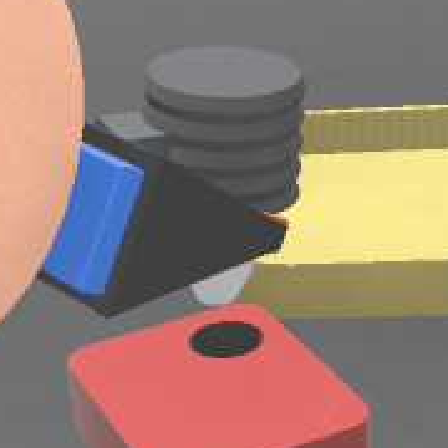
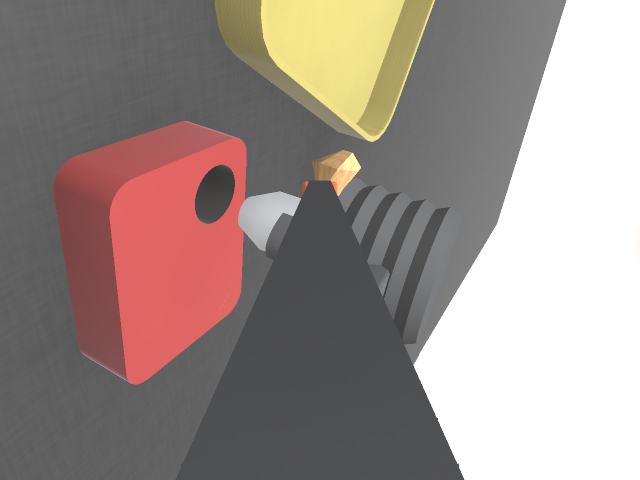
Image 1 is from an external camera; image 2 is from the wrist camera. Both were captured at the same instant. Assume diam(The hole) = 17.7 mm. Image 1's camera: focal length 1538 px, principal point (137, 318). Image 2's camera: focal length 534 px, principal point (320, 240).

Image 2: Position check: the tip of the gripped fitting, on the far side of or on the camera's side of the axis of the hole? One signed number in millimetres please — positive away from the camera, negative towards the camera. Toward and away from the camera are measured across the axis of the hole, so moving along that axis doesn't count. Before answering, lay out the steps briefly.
Image 2: leading end at (246, 212), hole at (215, 194)
Image 1: leading end at (215, 296), hole at (226, 339)
Let g be the gap along the axis, d the offset away from image 2's camera, and s the offset downward in image 2
s ≈ 1.4 mm
In image 2 it looks 9.4 mm out along the axis: 0.83 g + 0.56 d = 9.4
In image 1 it looks -1.5 mm across the axis (right is positive): 0.98 d - 0.19 s = -1.5
Solving: g = 12.2 mm, d = -1.3 mm
Answer: -1.3
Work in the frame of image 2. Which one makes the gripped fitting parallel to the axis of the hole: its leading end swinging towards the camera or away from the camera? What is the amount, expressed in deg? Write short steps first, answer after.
If it were straight, the gripped fitting would be seen about 59° from end-on
It's seen about 66° from end-on
Its rear end leans 66 - 59 = 7° away from the camera, so its leading end points towards the camera
Answer: 7° away
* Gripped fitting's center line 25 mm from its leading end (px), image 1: (219, 197)
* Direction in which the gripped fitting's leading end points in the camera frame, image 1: [-0.01, 0.88, 0.48]
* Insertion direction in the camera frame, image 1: [0.11, 0.87, 0.48]
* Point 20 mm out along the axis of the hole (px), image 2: (273, 217)
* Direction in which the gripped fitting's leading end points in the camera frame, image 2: [-0.91, -0.32, 0.28]
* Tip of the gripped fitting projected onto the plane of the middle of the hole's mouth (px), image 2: (211, 198)
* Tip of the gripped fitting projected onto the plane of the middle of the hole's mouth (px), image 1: (219, 342)
